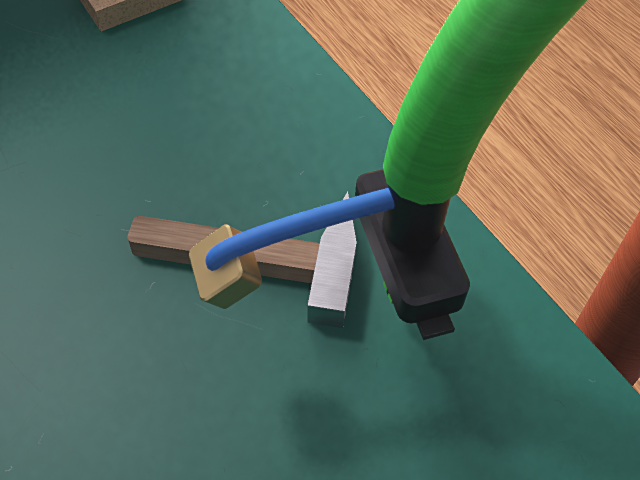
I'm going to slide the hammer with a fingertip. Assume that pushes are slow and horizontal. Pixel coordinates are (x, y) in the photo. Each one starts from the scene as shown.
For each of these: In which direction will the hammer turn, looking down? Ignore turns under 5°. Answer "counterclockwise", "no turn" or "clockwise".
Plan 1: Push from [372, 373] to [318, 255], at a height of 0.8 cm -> clockwise
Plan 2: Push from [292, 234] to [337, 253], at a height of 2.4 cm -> clockwise
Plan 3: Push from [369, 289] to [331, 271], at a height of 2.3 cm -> clockwise
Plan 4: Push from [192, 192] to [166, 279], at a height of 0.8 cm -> counterclockwise
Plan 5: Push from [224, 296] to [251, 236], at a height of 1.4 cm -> clockwise
